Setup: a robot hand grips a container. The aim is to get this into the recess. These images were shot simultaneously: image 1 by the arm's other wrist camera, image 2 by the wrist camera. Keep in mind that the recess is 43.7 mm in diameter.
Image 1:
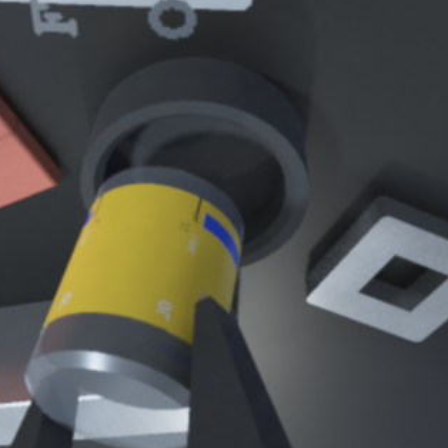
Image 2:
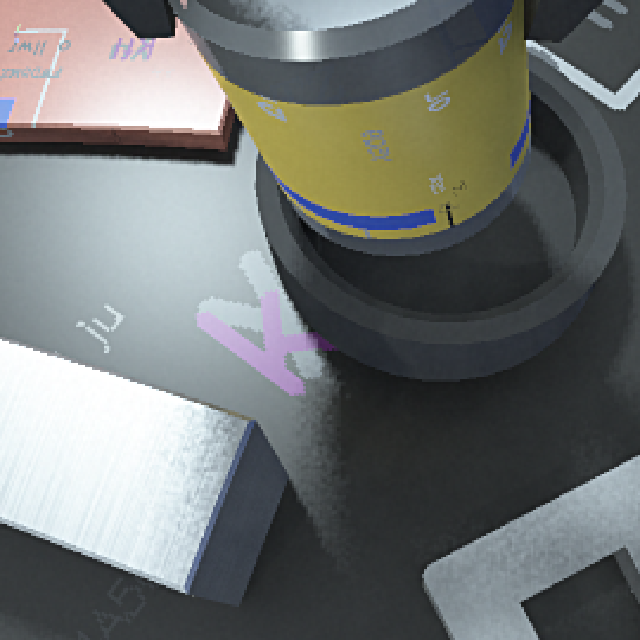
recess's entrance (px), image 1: [192, 196]
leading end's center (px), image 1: [170, 215]
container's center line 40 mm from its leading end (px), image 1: [125, 368]
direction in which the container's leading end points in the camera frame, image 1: [0.23, -0.69, 0.68]
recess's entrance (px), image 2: [442, 172]
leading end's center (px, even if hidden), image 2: [404, 151]
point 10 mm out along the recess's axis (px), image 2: [446, 137]
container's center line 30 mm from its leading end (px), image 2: [365, 24]
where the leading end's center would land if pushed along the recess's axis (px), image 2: [404, 165]
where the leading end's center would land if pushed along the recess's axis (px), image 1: [171, 202]
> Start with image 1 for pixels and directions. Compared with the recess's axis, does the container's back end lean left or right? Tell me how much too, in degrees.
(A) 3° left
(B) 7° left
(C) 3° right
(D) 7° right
B
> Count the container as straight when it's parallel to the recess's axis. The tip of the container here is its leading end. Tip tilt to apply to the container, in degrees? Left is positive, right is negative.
+7°
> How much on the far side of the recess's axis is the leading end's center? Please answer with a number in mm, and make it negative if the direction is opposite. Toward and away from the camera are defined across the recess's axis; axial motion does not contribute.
2.9
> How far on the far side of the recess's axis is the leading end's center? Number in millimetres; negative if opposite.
2.9
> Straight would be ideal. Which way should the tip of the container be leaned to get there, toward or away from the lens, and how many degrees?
Away from the lens, 6°
